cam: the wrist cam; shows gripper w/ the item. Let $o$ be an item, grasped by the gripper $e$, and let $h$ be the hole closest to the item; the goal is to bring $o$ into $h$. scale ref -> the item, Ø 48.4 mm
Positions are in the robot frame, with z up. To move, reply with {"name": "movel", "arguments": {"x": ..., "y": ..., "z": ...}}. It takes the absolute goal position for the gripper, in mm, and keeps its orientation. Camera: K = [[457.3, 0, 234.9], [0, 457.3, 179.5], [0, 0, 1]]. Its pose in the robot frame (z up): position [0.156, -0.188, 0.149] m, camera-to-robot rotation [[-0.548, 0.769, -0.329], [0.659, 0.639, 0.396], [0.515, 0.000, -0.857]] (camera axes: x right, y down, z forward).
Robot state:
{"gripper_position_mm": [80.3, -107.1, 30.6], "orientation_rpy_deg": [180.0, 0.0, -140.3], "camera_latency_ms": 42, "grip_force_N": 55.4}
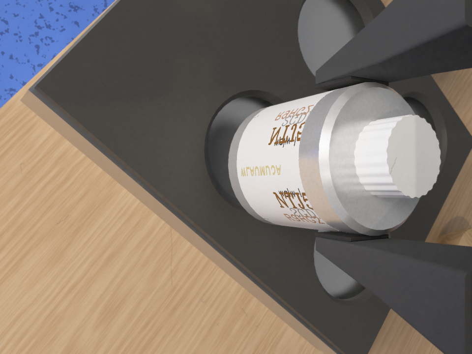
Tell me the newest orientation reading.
[180.0, 0.0, -140.3]

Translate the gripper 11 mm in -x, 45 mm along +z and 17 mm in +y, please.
{"name": "movel", "arguments": {"x": 69.3, "y": -90.1, "z": 75.6}}
